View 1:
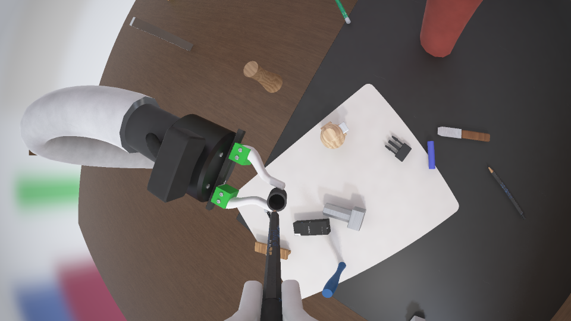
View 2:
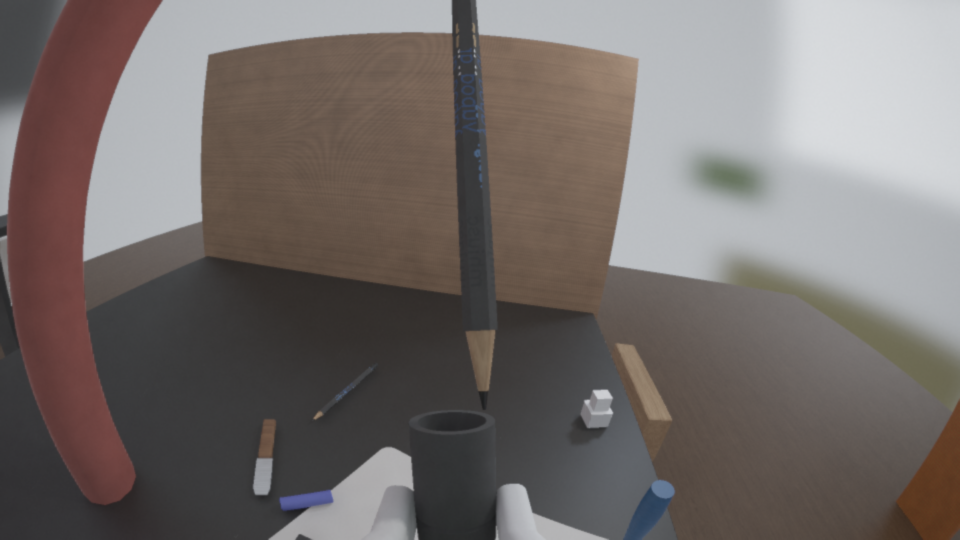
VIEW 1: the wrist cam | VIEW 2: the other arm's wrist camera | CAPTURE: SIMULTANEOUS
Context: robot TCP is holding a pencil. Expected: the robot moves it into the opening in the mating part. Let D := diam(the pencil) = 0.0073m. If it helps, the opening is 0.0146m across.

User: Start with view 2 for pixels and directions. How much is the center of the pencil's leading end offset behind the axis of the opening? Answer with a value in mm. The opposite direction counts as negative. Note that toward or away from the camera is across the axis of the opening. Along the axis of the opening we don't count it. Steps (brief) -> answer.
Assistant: View 2: leading end at [484, 409], opening at [451, 420]
View 1: leading end at [274, 209], opening at [276, 202]
Let g be the gap along the axis, d the offset away from view 2's camera, and s the offset to the right in view 2
s ≈ 6.9 mm
In view 2 it looks 2.2 mm out along the axis: 0.96 g + 0.29 d - 0.01 s = 2.2
In view 1 it looks -0.1 mm across the axis (right is positive): 0.98 d - 0.2 s = -0.1
Solving: g = 2.0 mm, d = 1.3 mm
Final answer: 1.3
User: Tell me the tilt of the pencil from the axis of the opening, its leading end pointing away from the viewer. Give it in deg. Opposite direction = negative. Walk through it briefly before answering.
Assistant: If it were straight, the pencil would be seen about 75° from end-on
It's seen about 77° from end-on
Its tail end leans 77 - 75 = 2° away from the viewer, so its leading end points toward the viewer
Final answer: -2
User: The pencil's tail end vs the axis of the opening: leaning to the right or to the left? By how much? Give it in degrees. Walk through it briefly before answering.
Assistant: Leading end at [484, 409]
50 mm back along its center line: [472, 182]
If it were straight, that would be at [478, 179]
The difference has a component of 5.3 px to the left
At about 4.48 px/mm, that's 5.3 / 4.48 = 1.2 mm
Its tail end leans asin(1.2 / 50) = 1° that way, so its leading end points to the right
Final answer: 1° left
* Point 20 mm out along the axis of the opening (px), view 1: [275, 207]
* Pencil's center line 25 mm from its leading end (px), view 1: [274, 217]
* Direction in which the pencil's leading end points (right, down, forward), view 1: [-0.03, -0.06, 1.00]
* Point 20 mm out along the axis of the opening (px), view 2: [448, 327]
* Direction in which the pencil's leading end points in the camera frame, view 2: [0.05, 0.99, -0.13]
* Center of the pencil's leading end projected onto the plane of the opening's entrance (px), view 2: [484, 418]
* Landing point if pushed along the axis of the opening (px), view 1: [274, 209]
